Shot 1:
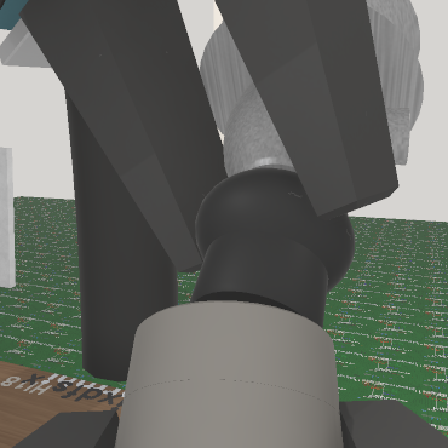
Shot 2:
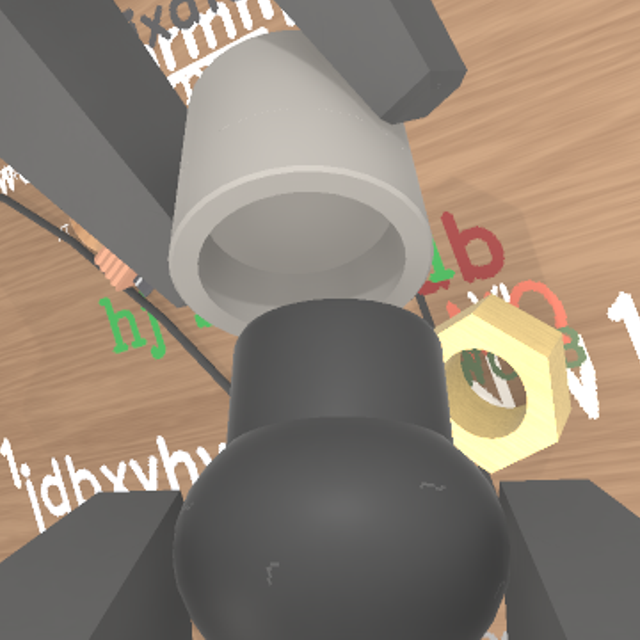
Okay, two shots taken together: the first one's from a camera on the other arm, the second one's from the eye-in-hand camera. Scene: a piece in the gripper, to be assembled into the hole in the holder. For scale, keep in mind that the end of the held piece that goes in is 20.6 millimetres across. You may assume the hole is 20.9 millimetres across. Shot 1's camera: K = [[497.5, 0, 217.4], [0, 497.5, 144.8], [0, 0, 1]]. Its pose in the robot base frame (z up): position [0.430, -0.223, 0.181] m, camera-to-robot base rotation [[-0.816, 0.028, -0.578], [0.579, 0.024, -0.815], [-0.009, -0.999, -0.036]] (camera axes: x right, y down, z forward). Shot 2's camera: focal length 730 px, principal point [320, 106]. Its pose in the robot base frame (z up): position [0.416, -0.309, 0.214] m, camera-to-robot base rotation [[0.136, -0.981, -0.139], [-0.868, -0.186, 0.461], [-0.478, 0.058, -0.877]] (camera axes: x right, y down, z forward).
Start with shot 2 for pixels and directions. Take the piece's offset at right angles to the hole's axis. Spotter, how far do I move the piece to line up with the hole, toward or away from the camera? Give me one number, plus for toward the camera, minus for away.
+6 mm
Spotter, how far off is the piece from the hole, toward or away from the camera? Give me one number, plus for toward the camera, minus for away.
-6 mm
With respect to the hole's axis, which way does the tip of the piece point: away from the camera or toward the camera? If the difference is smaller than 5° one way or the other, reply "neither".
Toward
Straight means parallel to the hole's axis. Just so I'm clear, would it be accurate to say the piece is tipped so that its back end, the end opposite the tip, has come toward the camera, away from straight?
No
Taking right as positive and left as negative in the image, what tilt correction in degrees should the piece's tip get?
-4°
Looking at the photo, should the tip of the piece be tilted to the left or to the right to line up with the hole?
To the left.
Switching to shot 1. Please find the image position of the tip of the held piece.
[252, 328]
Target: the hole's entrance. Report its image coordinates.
[233, 344]
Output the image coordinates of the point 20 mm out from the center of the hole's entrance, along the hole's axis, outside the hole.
[239, 221]
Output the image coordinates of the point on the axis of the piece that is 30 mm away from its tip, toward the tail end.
[284, 187]
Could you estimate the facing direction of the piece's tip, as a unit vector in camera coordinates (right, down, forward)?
[-0.26, 0.66, -0.71]
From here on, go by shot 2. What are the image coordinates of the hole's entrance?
[302, 267]
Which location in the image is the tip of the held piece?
[337, 344]
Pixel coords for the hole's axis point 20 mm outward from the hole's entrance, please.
[314, 464]
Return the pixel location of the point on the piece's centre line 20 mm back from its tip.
[342, 578]
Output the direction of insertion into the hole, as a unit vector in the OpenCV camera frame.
[-0.06, -0.60, 0.80]
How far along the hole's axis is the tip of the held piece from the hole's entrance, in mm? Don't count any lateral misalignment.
5 mm
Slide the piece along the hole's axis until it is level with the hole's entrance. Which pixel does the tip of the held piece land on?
[333, 303]
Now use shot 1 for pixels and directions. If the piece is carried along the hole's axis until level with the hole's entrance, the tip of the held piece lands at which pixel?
[251, 362]
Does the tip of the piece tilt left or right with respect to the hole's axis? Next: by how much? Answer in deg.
Left, 11°
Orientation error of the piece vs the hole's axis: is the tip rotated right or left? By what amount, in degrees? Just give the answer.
Left, 11°
